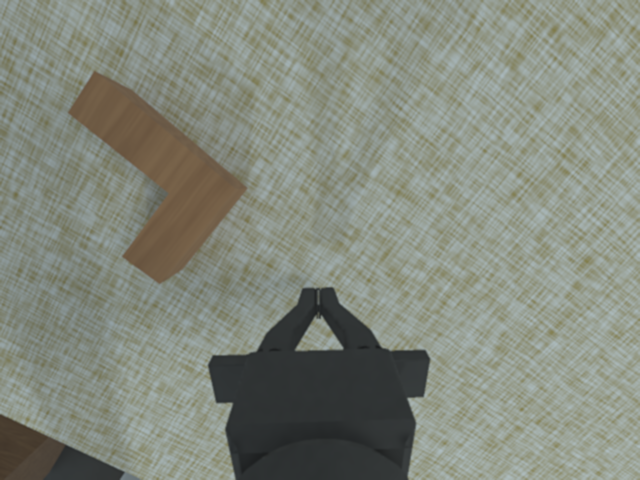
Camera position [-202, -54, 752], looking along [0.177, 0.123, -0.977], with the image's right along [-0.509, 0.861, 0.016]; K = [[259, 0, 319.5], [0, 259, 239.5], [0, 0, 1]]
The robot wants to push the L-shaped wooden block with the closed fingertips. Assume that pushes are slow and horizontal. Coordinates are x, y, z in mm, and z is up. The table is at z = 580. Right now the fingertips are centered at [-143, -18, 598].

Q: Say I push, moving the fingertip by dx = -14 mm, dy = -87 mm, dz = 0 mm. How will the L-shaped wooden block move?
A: It slides along with almost no turn.

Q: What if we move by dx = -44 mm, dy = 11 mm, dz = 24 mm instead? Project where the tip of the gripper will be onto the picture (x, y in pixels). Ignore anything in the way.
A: [380, 255]

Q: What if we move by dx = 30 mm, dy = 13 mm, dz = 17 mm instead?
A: [312, 357]
